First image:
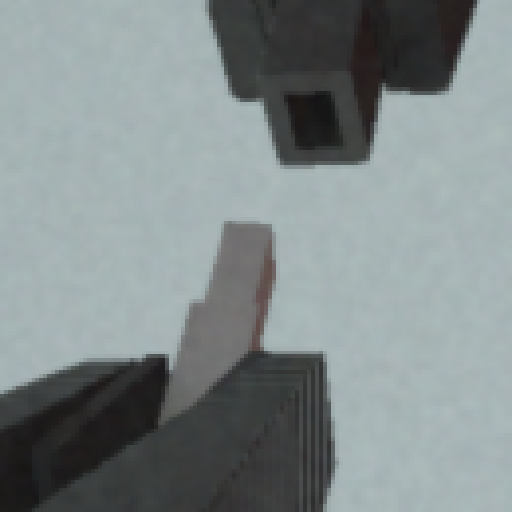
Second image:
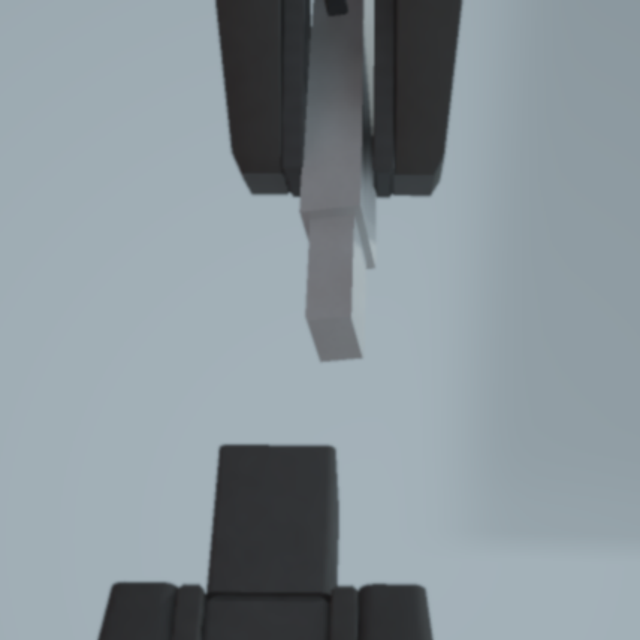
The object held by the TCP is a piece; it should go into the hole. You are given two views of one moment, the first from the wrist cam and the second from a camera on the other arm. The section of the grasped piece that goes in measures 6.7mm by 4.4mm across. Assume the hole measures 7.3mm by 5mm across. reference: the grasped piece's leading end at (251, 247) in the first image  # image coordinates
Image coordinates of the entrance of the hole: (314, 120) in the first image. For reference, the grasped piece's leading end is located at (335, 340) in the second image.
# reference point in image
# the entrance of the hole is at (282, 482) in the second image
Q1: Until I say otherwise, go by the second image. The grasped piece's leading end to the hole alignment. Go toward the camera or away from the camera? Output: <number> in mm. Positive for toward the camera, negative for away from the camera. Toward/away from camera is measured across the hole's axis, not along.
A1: 1.6
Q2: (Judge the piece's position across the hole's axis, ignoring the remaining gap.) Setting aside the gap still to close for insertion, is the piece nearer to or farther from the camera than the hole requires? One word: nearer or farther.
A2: farther
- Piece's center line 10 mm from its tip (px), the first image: (233, 319)
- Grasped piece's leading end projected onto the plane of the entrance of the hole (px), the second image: (330, 494)
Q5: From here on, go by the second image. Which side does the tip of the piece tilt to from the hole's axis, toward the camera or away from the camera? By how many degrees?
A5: 0 degrees
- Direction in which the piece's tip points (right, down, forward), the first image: [-0.02, -0.71, 0.70]
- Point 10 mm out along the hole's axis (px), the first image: (299, 183)
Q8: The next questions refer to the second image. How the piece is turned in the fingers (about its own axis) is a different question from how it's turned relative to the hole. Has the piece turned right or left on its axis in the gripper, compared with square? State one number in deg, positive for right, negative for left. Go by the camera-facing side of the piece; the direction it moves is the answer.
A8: -9
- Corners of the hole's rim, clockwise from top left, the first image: (282, 93), (331, 90), (344, 147), (297, 149)
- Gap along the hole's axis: 17.1 mm
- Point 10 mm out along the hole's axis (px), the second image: (287, 388)
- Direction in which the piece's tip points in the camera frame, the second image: [-0.01, 0.88, -0.48]
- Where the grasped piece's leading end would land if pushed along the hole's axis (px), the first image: (278, 137)
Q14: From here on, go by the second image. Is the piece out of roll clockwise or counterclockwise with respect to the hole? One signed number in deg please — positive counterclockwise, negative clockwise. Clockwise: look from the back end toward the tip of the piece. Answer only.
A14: -9
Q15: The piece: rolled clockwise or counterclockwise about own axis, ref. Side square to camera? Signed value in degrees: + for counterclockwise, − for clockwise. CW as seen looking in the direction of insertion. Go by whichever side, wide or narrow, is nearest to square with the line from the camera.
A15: -12
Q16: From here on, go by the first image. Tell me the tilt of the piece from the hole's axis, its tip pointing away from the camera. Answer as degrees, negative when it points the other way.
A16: 0
